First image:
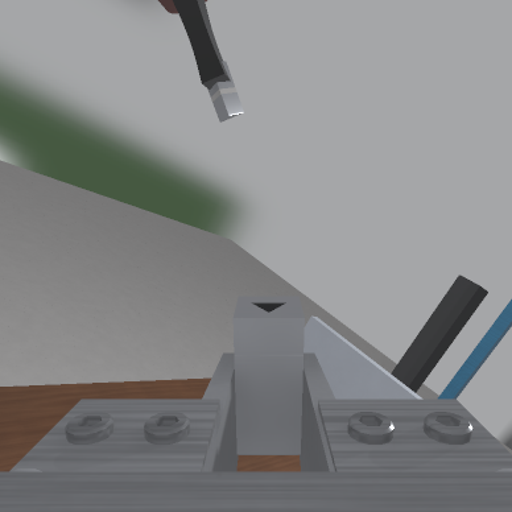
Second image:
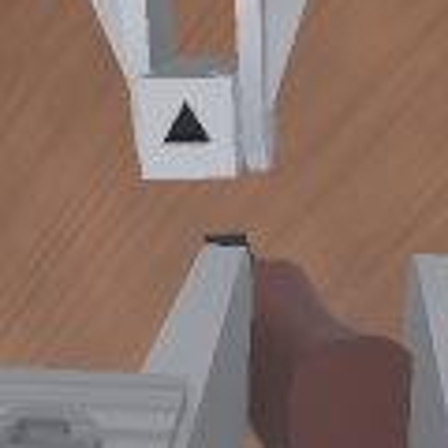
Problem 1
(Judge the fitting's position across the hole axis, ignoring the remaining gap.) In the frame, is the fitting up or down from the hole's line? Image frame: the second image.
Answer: It's down from the line in the frame.
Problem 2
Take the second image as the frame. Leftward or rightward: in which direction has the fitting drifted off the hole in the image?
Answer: Rightward
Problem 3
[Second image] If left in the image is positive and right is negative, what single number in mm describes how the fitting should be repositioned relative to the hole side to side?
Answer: +6.7 mm
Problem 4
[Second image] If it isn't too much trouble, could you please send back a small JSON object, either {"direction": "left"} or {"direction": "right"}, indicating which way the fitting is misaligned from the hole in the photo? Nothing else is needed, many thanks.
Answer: {"direction": "right"}
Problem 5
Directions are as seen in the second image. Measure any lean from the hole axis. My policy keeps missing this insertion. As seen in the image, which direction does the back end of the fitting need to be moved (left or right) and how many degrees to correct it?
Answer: Left, 20 degrees
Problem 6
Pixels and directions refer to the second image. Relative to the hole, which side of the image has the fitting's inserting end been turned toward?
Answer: Left
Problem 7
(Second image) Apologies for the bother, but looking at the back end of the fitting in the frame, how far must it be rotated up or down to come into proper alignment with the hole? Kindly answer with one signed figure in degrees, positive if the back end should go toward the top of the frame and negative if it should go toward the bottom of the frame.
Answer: -2°
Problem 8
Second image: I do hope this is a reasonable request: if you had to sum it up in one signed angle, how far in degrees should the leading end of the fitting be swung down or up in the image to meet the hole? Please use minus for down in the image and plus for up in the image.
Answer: +2°
